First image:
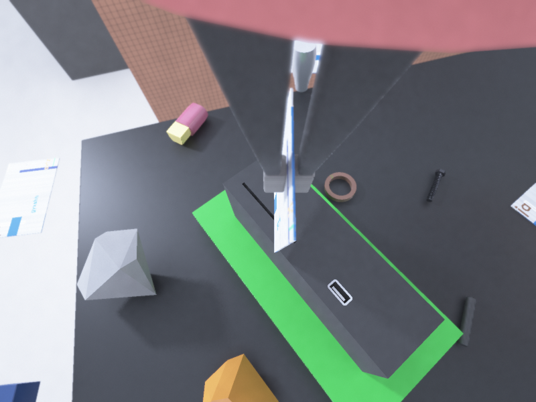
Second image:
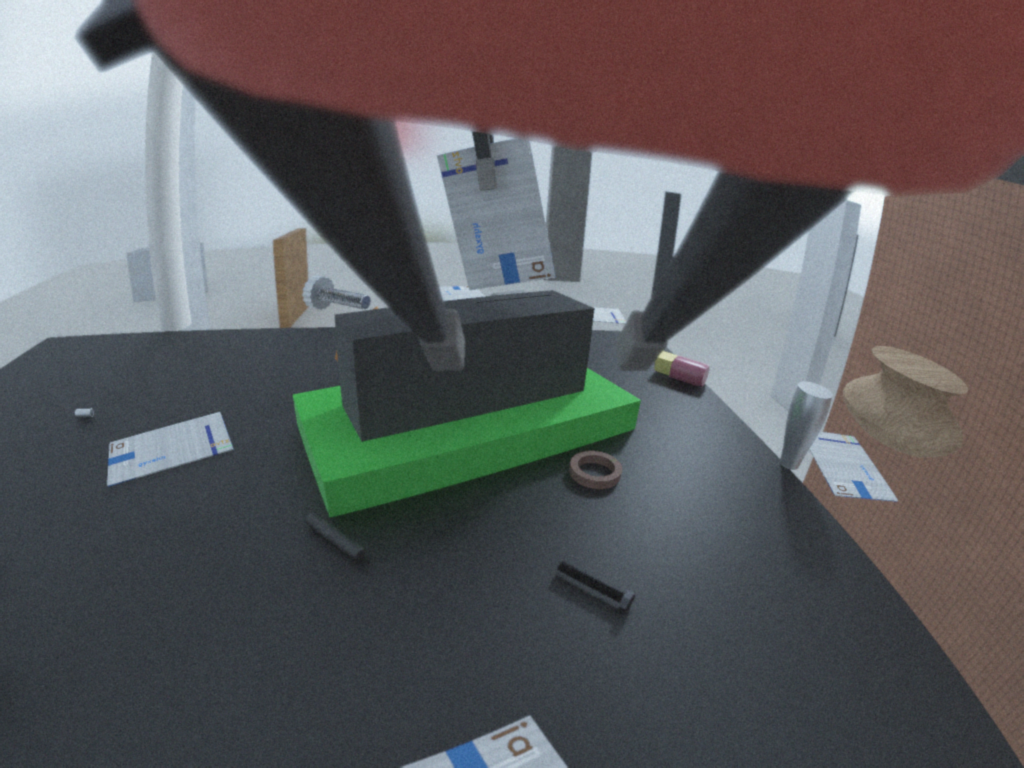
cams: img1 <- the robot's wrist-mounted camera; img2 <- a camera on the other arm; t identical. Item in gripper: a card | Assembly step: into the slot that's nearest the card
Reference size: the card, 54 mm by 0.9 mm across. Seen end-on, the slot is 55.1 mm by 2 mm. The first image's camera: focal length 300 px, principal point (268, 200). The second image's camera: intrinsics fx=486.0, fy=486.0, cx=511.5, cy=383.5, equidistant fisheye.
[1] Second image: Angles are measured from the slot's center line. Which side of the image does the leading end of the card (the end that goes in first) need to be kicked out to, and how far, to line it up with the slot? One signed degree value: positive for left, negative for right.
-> 15°
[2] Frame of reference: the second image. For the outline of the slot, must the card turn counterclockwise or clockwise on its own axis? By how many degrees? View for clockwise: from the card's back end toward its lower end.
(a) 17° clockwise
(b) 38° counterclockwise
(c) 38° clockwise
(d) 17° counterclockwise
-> b
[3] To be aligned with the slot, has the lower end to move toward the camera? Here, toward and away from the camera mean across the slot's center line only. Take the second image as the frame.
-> no
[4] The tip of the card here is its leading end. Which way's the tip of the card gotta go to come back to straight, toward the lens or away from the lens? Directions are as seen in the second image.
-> Toward
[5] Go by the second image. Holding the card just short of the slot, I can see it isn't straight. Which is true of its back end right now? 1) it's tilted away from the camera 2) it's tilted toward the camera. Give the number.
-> 2
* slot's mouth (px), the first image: (267, 211)
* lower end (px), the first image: (274, 208)
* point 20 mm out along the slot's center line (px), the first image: (266, 197)
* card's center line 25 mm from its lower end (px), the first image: (278, 199)
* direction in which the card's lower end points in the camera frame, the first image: [-0.05, 0.21, 0.98]
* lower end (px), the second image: (511, 283)
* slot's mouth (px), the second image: (516, 298)
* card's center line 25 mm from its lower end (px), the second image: (503, 244)
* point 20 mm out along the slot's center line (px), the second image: (518, 267)
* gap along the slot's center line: 1.03 cm
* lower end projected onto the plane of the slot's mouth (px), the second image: (510, 300)
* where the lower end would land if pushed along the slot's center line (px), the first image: (275, 214)
